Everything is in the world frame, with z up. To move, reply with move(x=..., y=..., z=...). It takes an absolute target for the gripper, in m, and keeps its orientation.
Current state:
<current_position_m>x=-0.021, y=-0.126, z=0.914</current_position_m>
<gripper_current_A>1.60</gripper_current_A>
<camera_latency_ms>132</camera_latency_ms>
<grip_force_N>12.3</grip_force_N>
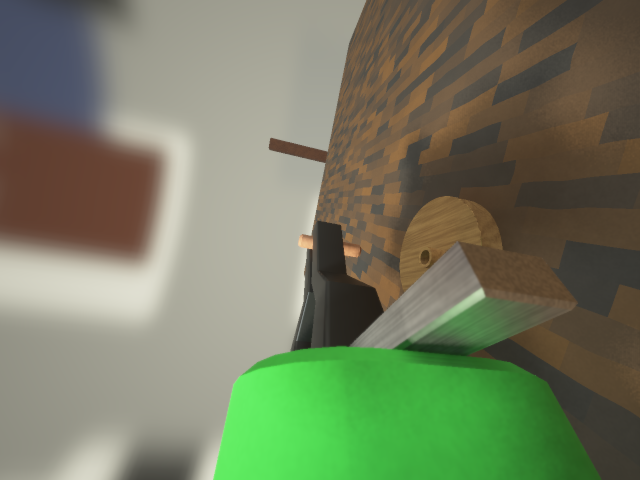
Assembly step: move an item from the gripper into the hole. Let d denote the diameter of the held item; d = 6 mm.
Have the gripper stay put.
move(x=-0.021, y=-0.126, z=0.914)
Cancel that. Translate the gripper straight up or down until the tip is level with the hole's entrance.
move(x=-0.021, y=-0.126, z=0.878)
